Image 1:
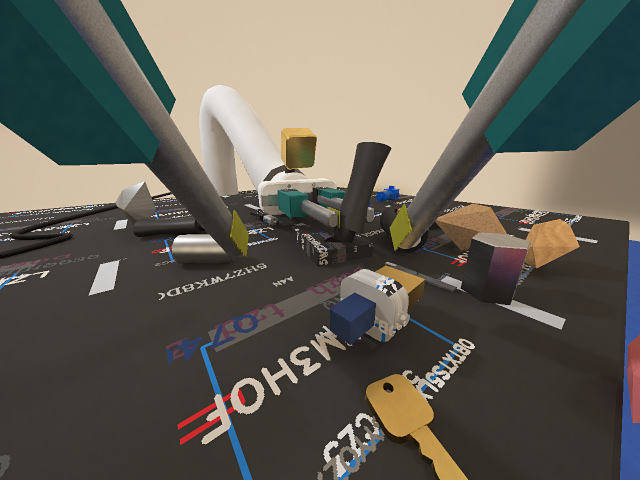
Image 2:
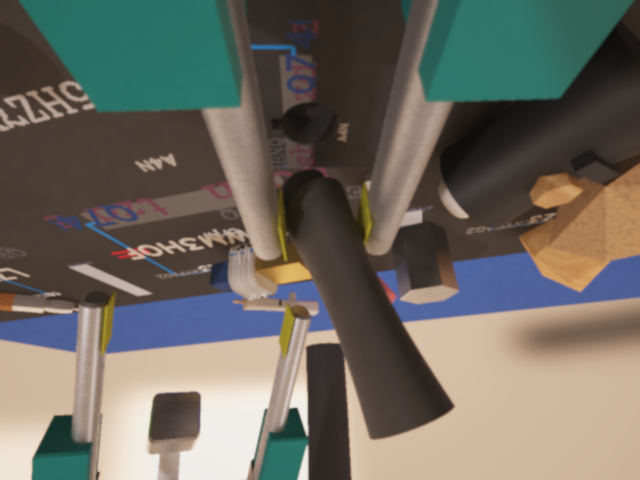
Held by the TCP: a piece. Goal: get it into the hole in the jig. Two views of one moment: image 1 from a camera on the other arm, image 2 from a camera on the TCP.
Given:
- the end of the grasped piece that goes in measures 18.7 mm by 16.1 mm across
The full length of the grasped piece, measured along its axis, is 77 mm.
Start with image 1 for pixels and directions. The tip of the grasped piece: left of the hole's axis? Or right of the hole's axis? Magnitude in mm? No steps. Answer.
Right, 6.9 mm
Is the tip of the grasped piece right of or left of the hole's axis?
Right
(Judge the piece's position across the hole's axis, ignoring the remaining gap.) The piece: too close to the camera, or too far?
Too close
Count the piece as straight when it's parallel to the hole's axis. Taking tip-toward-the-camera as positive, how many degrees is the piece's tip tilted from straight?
9 degrees
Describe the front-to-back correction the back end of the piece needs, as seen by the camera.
Leaning toward the camera
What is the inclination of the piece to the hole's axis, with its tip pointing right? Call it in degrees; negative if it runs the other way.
-17
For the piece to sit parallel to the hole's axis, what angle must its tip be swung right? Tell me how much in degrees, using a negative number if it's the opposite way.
17
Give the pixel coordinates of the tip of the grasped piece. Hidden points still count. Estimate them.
(343, 239)
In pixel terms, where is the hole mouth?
(335, 239)
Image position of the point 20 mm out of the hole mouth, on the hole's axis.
(335, 218)
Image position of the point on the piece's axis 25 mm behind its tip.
(352, 211)
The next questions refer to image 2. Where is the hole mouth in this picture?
(309, 125)
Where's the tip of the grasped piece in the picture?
(302, 184)
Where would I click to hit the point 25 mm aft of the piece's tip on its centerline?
(330, 246)
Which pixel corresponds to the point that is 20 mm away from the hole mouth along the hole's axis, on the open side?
(312, 180)
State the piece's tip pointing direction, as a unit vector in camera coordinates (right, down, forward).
[-0.37, -0.83, 0.41]
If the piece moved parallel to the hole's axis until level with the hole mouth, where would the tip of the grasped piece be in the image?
(301, 168)
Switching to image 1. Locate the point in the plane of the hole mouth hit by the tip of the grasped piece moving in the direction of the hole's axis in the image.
(342, 247)
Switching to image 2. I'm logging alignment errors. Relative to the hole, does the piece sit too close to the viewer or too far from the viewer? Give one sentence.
It sits too far from the viewer.
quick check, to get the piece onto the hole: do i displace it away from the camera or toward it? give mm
toward the camera, 20.5 mm
